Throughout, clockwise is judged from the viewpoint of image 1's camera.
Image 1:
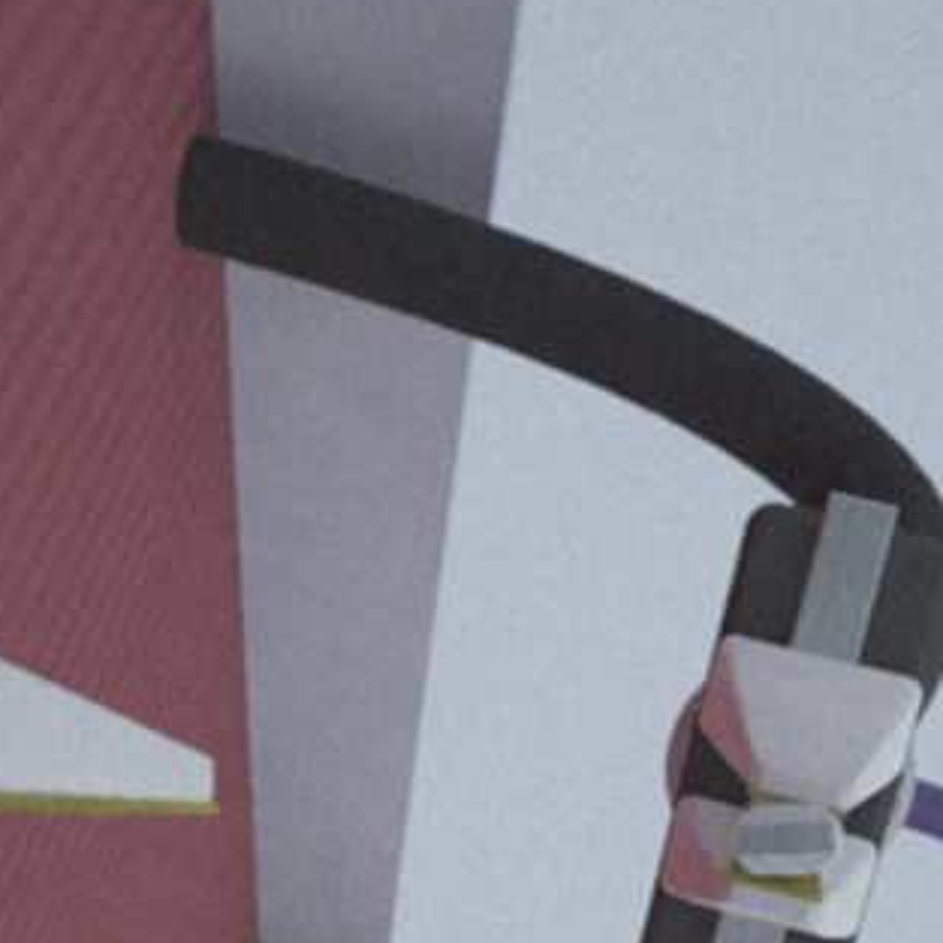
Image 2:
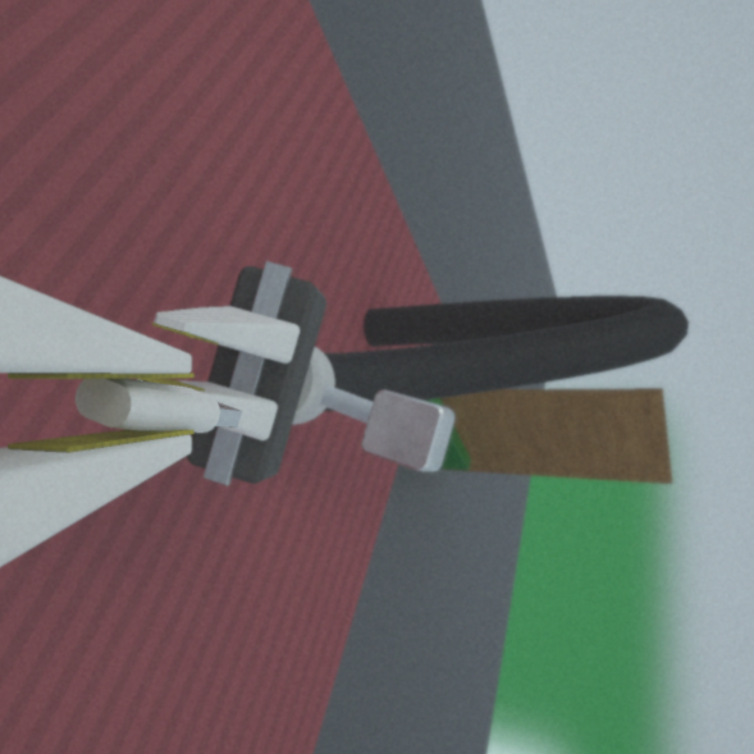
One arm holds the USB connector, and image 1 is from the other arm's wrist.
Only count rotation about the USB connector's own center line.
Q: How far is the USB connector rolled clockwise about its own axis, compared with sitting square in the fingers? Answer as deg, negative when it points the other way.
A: -17

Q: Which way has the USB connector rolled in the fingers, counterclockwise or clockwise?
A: Counterclockwise

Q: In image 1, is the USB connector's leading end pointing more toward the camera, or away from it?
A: Toward
